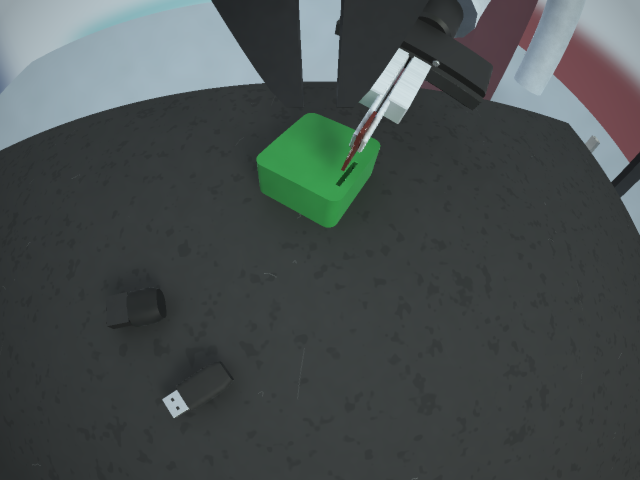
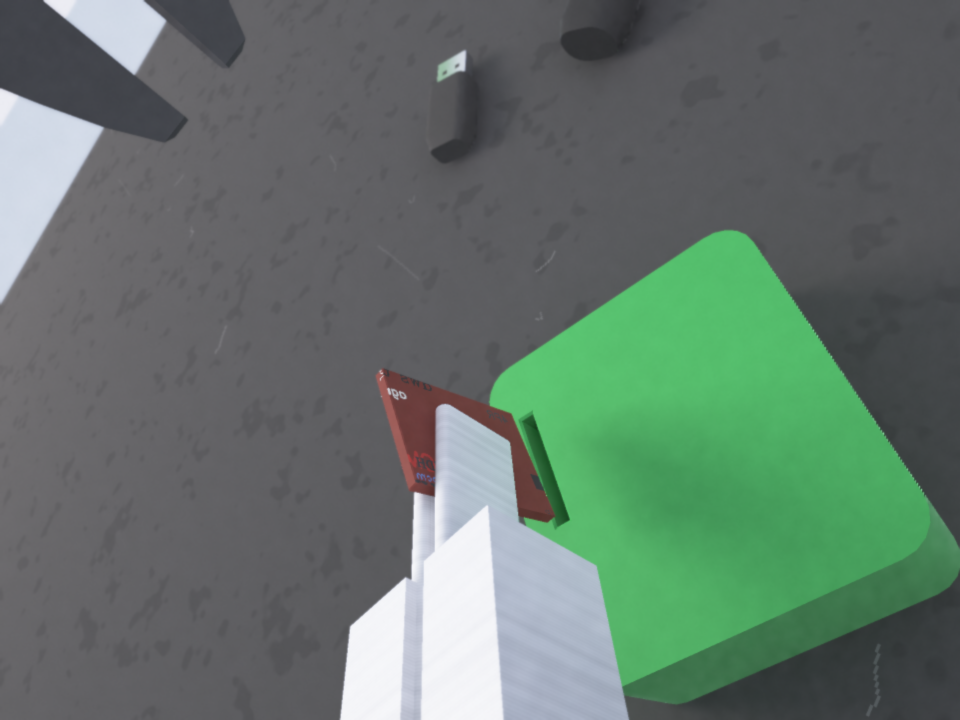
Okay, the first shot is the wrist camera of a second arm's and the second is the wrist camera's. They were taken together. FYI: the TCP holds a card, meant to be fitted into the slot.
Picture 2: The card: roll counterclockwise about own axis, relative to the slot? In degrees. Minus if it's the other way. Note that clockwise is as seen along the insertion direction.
5

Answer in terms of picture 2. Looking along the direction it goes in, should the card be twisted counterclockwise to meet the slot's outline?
No.

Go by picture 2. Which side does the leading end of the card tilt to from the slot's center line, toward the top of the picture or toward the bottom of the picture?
Up

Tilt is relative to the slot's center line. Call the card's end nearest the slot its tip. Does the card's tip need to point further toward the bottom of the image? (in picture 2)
Yes

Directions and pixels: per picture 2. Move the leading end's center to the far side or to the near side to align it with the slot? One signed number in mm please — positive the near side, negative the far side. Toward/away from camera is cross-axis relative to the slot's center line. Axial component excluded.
-4

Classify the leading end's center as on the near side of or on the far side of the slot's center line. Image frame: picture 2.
Near side

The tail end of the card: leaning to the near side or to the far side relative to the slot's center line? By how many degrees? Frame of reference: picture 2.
6° to the far side

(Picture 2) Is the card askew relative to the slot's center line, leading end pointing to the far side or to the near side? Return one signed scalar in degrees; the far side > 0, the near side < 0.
-6

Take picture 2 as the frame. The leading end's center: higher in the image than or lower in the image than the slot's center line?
Lower

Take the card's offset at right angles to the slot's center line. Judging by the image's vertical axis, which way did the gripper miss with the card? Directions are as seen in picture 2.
Down
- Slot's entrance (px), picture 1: (347, 172)
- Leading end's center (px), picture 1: (350, 158)
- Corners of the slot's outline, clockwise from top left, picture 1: (353, 160), (357, 162), (339, 186), (335, 183)
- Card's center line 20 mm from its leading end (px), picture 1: (361, 136)
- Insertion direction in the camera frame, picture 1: [-0.08, 0.49, 0.87]
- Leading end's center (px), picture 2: (529, 465)
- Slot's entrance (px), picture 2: (543, 467)
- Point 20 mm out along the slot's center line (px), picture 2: (484, 435)
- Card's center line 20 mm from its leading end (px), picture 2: (449, 442)
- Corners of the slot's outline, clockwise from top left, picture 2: (520, 420), (531, 413), (568, 519), (556, 526)
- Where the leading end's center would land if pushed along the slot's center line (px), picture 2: (554, 478)
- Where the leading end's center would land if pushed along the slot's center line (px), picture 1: (347, 168)
